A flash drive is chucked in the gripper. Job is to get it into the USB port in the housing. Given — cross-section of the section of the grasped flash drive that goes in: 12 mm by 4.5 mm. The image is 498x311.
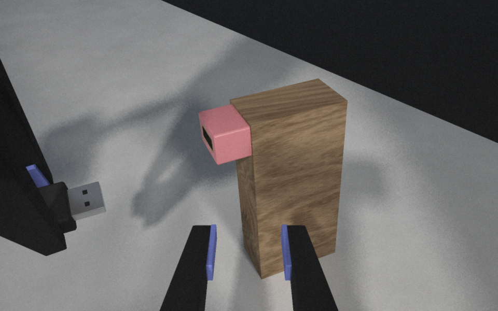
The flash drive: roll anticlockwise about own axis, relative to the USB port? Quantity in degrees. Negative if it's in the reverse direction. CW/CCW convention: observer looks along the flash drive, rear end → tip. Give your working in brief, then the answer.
Across its tip, its midline runs from (99, 183) to (105, 209)
Matched to the USB port, that would run from (101, 187) to (103, 205)
So it's rolled about 24° clockwise
Answer: -24
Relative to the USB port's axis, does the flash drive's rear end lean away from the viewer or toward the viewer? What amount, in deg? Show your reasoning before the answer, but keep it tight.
If it were straight, the flash drive would be seen about 94° from end-on
It's seen about 95° from end-on
Its rear end leans 95 - 94 = 1° away from the viewer, so its tip points toward the viewer
Answer: away, 1°
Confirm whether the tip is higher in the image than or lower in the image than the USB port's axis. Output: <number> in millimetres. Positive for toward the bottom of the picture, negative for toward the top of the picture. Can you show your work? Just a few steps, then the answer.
Tip at (102, 196), USB port at (207, 138)
Gap along the axis ≈ 44.5 mm
Pushed straight in, it lands at (210, 166)
Its miss has a component of 27.9 px toward the bottom of the picture
Scale that way ≈ 2.45 px/mm
Offset = 27.9 / 2.45 = 11.4 mm
Answer: 11.4
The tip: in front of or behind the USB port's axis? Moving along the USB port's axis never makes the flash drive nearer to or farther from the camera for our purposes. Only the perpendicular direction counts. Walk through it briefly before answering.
Tip at (102, 196), USB port at (207, 138)
Gap along the axis ≈ 44.5 mm
Pushed straight in, it lands at (210, 166)
Its miss has a component of 4.4 px away from the viewer
Scale that way ≈ 0.45 px/mm
Offset = 4.4 / 0.45 = 9.8 mm
Answer: behind
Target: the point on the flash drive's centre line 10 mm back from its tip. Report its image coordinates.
(75, 203)
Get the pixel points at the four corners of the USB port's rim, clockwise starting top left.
(202, 124), (211, 140), (213, 151), (203, 135)
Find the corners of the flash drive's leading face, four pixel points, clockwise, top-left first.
(98, 180), (100, 186), (106, 212), (104, 207)
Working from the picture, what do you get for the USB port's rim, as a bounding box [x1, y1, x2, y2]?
[202, 124, 213, 151]
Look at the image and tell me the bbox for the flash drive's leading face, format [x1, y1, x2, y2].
[98, 180, 106, 212]
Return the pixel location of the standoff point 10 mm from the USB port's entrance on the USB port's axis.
(183, 144)
